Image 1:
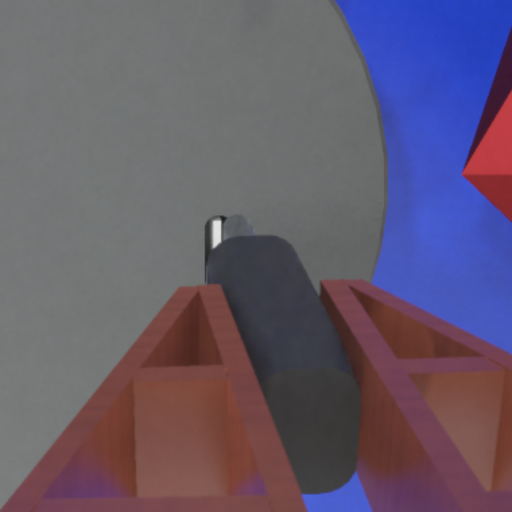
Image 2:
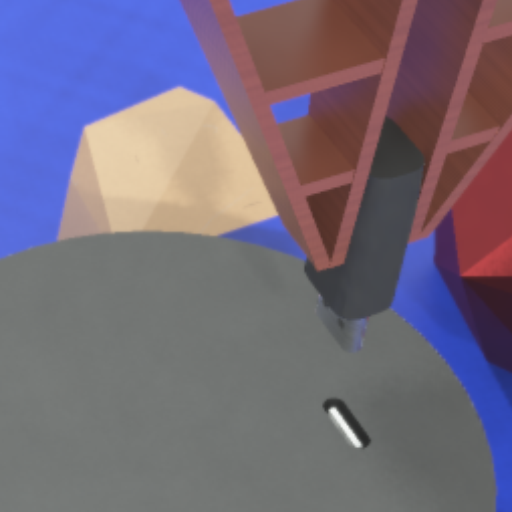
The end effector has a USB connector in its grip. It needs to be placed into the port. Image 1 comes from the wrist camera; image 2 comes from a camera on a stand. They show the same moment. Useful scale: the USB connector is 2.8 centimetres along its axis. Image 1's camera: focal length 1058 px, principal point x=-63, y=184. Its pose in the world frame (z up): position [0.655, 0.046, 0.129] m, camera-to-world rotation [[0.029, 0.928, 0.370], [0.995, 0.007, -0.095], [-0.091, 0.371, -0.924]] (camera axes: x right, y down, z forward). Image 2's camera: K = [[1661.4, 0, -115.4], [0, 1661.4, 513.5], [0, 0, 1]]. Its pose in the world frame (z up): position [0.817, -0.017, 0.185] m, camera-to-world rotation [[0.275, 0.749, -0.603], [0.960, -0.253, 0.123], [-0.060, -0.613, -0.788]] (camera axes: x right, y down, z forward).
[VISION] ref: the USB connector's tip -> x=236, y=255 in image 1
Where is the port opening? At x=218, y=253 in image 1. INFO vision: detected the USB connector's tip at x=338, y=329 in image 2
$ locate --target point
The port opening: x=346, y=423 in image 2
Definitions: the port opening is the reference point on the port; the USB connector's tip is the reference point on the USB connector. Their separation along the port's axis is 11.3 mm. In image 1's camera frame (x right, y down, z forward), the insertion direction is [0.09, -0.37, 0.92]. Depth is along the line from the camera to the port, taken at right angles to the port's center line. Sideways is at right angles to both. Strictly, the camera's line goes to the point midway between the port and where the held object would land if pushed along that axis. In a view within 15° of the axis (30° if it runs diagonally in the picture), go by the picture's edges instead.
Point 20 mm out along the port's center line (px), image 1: x=254, y=354
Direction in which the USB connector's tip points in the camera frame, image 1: [0.09, -0.37, 0.92]
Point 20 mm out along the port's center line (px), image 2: x=374, y=305
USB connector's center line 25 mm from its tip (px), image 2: x=374, y=164
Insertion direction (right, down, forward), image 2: [0.06, 0.61, 0.79]
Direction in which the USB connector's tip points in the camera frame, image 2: [0.06, 0.61, 0.79]
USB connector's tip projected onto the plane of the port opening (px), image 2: x=324, y=393
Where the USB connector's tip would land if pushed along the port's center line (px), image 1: x=217, y=206
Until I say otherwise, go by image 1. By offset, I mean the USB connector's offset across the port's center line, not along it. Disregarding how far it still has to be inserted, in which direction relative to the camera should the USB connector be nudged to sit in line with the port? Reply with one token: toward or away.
away
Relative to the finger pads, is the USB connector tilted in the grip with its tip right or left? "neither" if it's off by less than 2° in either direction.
neither
